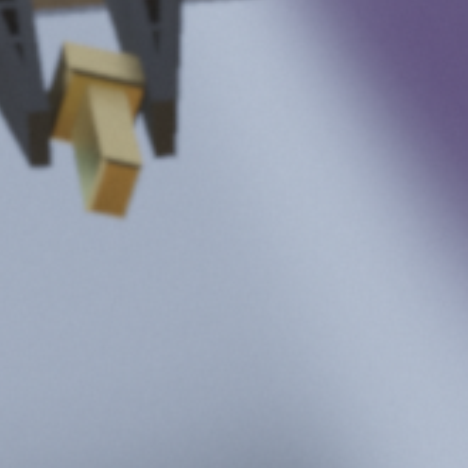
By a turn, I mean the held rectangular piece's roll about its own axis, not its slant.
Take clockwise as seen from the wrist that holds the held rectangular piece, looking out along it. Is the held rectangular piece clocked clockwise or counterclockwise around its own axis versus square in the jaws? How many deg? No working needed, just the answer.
counterclockwise, 19 degrees

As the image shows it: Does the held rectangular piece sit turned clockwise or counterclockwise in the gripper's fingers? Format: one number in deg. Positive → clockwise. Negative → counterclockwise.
19

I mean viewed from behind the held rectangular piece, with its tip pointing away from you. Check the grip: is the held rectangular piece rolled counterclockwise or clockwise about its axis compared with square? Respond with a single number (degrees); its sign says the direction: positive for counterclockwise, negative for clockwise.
19
